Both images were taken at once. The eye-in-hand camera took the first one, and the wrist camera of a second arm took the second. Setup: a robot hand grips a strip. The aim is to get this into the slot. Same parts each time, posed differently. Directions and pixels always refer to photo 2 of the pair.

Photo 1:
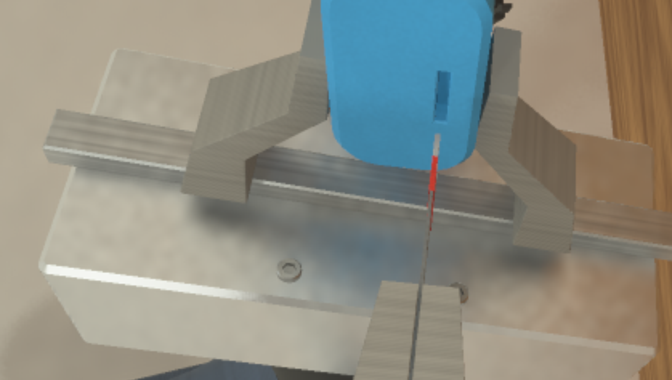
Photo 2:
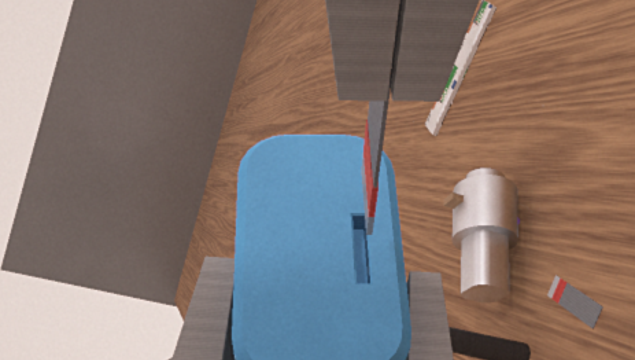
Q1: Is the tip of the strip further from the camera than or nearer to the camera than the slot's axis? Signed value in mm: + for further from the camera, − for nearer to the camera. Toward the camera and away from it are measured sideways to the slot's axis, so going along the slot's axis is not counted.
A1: 0.0
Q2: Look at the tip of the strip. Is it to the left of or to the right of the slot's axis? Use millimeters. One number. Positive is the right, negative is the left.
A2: 0.0
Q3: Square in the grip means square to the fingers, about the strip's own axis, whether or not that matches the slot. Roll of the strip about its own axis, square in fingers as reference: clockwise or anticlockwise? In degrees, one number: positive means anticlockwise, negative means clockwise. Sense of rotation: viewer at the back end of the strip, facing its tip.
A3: 0
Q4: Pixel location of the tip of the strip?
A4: (366, 201)
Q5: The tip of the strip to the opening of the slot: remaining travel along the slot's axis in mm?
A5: 11.3 mm

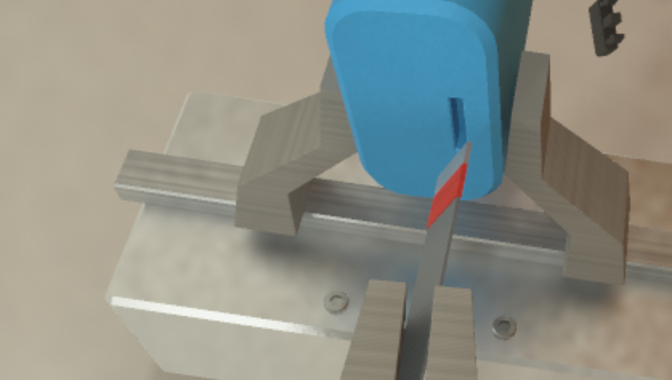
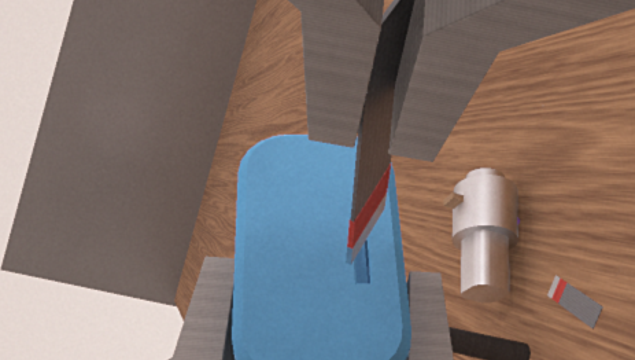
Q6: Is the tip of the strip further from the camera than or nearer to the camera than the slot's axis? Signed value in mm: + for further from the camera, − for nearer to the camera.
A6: -1.4
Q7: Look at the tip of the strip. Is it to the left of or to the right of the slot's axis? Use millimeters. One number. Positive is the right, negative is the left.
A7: 0.4
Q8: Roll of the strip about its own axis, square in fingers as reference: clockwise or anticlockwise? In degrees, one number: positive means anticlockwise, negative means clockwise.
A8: -21
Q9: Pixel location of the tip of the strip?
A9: (365, 235)
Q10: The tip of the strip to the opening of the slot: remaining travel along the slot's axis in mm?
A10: 5.5 mm

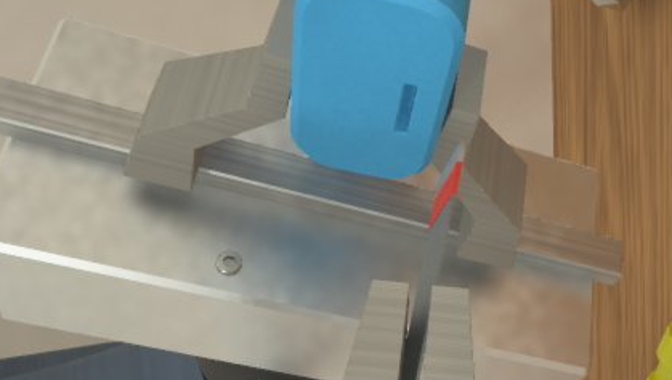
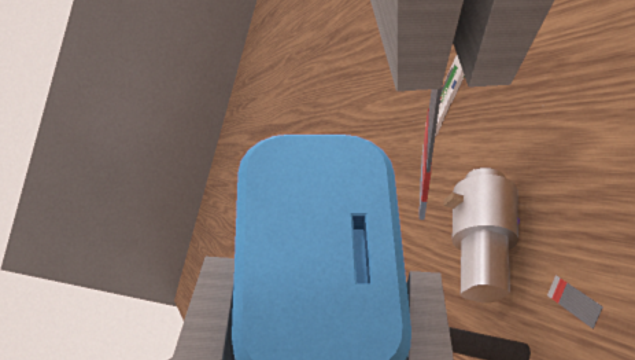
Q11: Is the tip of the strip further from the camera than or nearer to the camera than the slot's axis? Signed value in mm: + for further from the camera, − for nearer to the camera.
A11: 4.8
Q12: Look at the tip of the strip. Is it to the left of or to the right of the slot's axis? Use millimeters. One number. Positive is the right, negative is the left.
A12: 7.2
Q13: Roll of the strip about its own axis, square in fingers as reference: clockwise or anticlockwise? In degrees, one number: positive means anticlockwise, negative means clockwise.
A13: -15
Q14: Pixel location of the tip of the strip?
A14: (423, 188)
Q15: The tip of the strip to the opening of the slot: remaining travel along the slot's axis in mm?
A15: 10.0 mm
